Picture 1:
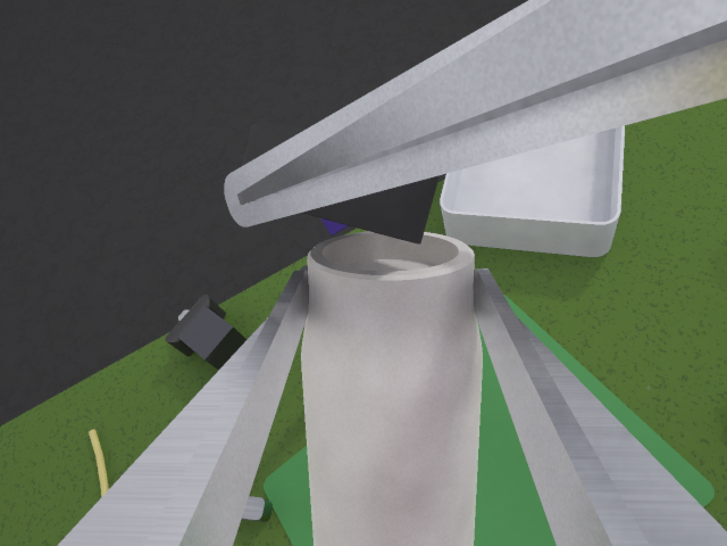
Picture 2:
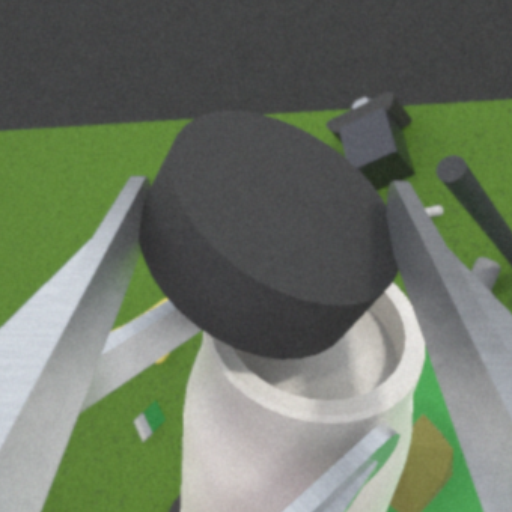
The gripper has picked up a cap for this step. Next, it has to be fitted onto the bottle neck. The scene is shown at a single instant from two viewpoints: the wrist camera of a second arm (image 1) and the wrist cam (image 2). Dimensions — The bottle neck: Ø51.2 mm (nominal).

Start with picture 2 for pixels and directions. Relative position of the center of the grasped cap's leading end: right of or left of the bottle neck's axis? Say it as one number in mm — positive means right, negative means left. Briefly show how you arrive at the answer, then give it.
Leading end at (250, 253), bottle neck at (314, 321)
Gap along the axis ≈ 10.7 mm
Pushed straight on, it lands at (247, 285)
Its miss has a component of 71.8 px left
Scale that way ≈ 4.23 px/mm
Offset = 71.8 / 4.23 = 17.0 mm
Final answer: -17.0

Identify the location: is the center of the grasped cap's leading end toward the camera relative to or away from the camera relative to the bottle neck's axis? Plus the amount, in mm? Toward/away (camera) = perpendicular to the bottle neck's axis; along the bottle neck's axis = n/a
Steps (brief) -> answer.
Picture 2: leading end at (250, 253), bottle neck at (314, 321)
Picture 1: leading end at (329, 219), bottle neck at (389, 249)
Let g be the gap along the axis, d the offset away from picture 2's camera, and s the offset to the right in picture 2
s ≈ -17.0 mm
In picture 2 it looks 11.7 mm out along the axis: 0.66 g + 0.75 d + 0.06 s = 11.7
In picture 1 it looks 9.0 mm out along the axis: 0.96 g + 0.22 d + 0.18 s = 9.0
Solving: g = 10.9 mm, d = 7.4 mm
Final answer: away, 7.4 mm

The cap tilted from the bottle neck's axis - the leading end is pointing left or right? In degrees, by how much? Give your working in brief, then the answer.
Leading end at (250, 253)
10 mm back along its center line: (269, 226)
If it were straight, that would be at (253, 221)
The difference has a component of 16.1 px right
At about 4.44 px/mm, that's 16.1 / 4.44 = 3.6 mm
Its back end leans asin(3.6 / 10) = 21° that way, so its leading end points left
Final answer: left, 21°
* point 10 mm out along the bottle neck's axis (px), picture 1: (389, 217)
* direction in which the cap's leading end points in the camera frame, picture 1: [-0.26, 0.96, 0.07]
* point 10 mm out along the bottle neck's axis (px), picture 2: (320, 291)
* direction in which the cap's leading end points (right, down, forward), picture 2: [-0.41, 0.70, 0.59]
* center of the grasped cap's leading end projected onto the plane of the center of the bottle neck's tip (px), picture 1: (330, 254)

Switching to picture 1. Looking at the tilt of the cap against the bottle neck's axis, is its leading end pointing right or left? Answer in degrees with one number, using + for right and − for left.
-17

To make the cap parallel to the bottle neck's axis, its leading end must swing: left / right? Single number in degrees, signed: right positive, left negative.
17
